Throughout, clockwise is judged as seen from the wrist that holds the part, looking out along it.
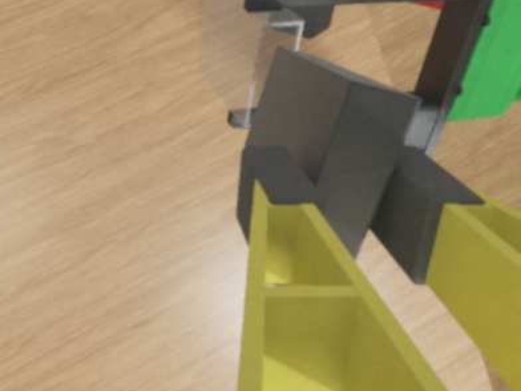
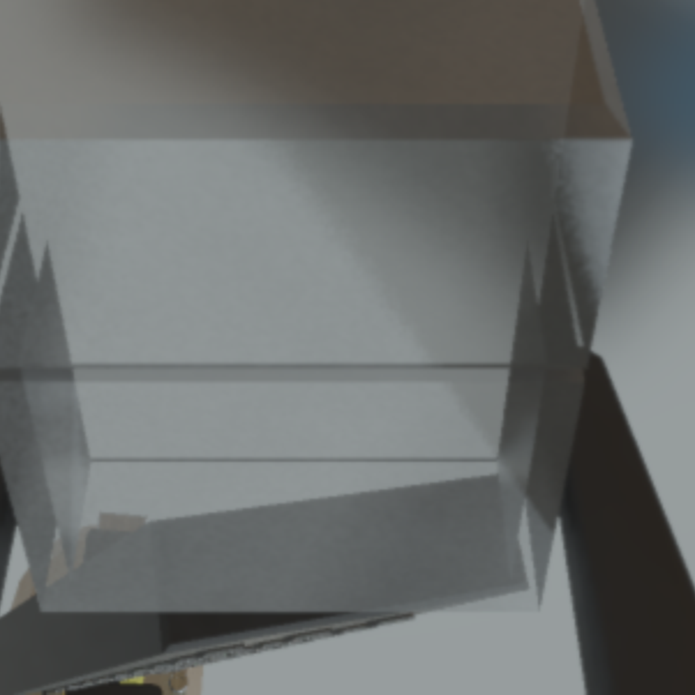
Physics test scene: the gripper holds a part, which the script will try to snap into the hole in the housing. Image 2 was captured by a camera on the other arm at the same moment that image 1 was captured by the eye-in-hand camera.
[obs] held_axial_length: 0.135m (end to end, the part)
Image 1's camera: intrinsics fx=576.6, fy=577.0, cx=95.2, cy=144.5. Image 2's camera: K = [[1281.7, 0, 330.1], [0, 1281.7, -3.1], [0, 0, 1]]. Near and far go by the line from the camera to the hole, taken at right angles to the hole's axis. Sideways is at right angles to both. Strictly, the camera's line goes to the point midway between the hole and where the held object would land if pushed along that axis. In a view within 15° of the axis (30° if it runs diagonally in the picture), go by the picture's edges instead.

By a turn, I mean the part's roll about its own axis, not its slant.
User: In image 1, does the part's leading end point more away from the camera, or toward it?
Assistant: Away

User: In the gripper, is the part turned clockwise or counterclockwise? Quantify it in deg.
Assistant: Clockwise, 15 degrees
